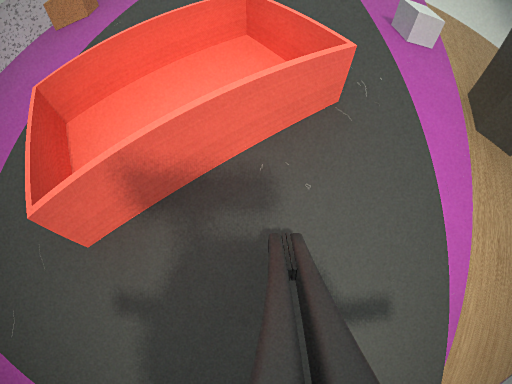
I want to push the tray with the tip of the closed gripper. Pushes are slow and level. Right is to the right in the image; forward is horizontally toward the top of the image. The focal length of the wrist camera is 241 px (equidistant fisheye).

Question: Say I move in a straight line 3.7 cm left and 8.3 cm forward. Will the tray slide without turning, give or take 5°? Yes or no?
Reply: No

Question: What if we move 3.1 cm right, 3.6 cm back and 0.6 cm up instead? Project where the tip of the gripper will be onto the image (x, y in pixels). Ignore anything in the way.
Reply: (361, 314)

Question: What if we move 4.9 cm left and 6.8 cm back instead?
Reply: (170, 382)
